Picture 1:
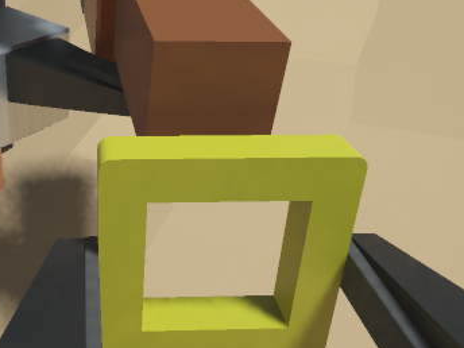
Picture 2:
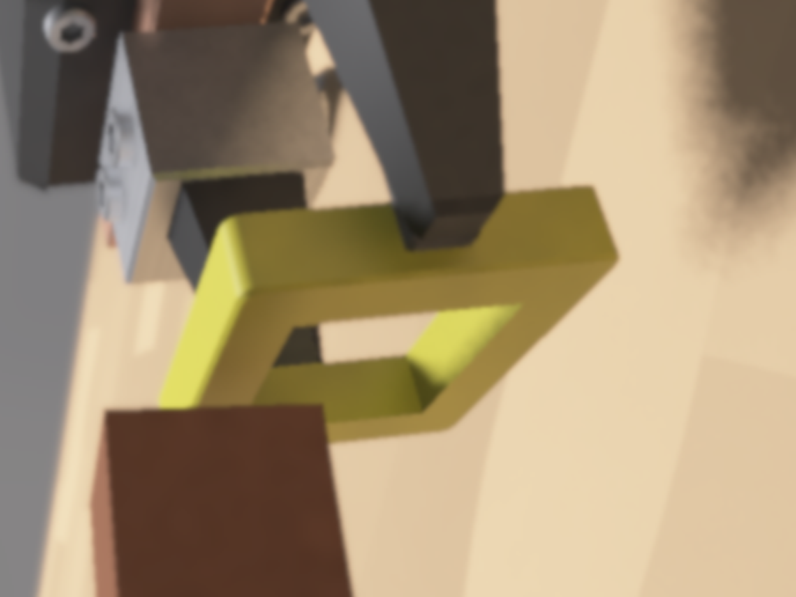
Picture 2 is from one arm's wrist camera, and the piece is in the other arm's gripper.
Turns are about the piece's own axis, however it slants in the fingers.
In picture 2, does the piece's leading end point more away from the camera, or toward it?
Toward
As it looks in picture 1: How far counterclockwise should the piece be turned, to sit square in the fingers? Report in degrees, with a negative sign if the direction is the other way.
0
